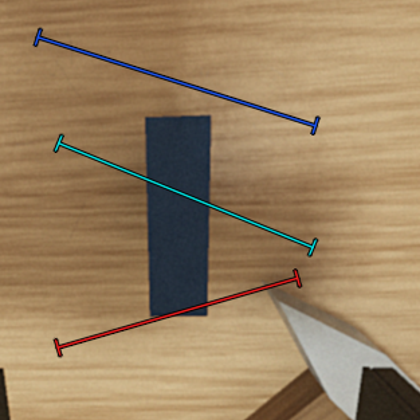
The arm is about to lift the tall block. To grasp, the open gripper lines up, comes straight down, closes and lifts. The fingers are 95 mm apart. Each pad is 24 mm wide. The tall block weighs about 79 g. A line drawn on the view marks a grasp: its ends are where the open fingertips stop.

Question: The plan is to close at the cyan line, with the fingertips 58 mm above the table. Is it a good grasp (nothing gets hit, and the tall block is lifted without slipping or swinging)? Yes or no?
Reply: Yes
